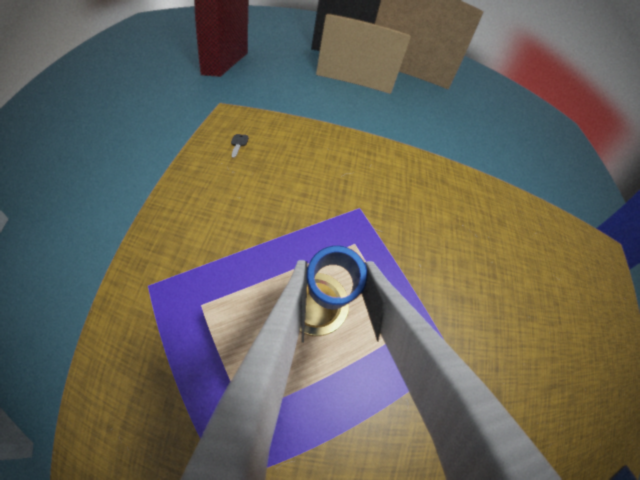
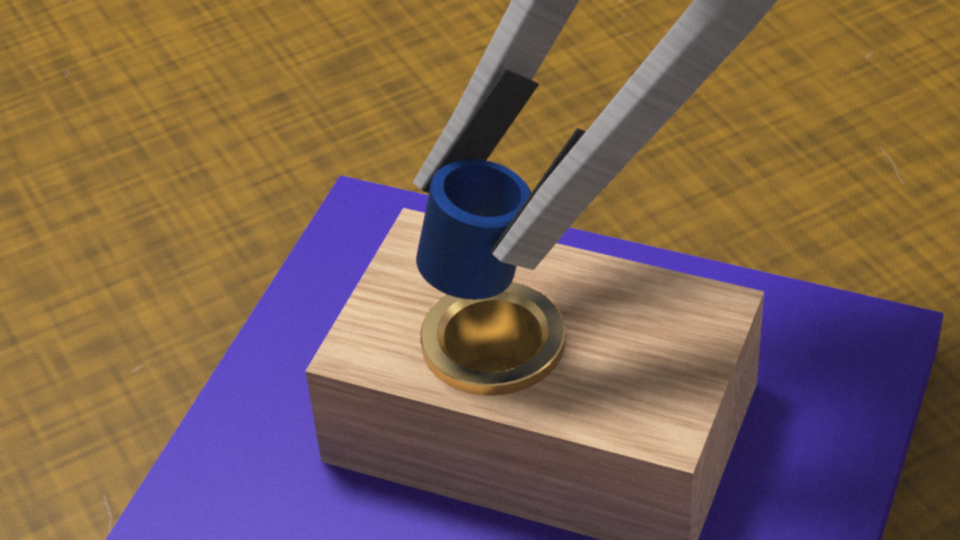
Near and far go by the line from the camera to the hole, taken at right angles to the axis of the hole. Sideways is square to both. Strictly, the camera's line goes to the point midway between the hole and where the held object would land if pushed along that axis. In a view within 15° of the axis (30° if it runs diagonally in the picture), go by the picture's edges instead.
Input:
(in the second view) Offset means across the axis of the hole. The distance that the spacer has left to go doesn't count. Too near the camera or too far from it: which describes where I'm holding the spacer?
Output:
Too far from it.
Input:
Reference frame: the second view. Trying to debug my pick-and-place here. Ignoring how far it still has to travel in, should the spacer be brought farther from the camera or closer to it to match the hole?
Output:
Closer
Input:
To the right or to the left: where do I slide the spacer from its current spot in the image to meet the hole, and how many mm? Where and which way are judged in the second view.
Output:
To the right, 6 mm
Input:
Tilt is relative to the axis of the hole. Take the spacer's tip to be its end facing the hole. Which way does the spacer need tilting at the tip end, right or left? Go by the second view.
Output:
Right
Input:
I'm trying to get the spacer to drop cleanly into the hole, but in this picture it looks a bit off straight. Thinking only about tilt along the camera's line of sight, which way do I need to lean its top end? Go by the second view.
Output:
Toward the camera
